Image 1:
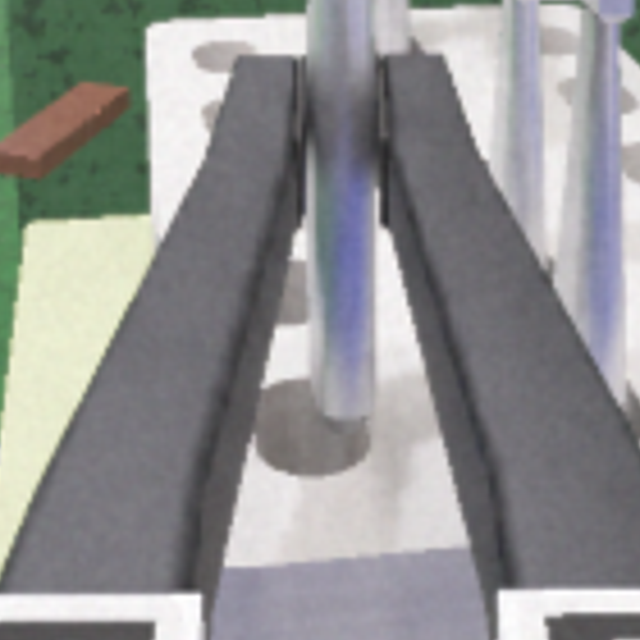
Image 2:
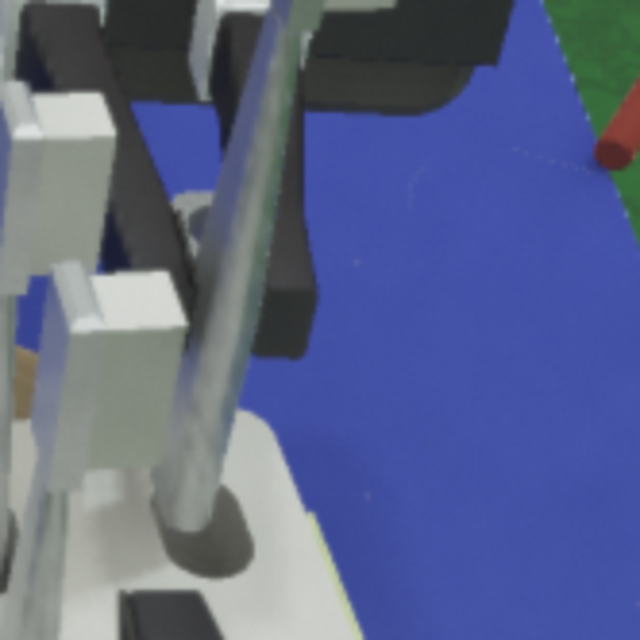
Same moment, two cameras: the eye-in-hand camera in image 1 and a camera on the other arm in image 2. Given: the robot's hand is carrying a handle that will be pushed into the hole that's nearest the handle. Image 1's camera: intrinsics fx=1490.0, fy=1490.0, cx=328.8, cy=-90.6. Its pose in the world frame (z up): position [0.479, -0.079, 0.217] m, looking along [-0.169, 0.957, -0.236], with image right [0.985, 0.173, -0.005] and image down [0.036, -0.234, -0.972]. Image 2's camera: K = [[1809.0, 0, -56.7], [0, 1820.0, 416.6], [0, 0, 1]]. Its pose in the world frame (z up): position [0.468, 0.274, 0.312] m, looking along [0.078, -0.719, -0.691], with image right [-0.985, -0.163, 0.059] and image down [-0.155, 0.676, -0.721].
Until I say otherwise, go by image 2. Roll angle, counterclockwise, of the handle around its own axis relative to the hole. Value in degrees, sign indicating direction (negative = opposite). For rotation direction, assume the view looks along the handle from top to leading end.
0.0
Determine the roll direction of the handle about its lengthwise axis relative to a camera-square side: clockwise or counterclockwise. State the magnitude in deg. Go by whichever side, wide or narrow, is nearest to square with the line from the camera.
22.9° counterclockwise
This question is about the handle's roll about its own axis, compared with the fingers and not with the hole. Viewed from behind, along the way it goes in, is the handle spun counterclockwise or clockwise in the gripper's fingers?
counterclockwise
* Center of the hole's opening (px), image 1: (308, 424)
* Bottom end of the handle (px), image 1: (342, 414)
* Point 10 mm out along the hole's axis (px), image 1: (308, 351)
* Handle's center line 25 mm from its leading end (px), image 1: (341, 225)
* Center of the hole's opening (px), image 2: (202, 525)
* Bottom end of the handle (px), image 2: (176, 513)
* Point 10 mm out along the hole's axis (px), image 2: (212, 479)
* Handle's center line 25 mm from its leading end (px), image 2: (203, 392)
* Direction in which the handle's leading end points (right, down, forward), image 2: [-0.06, 0.72, 0.69]
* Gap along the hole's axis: 1.7 mm
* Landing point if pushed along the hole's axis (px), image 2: (174, 521)
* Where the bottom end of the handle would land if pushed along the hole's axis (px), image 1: (342, 427)
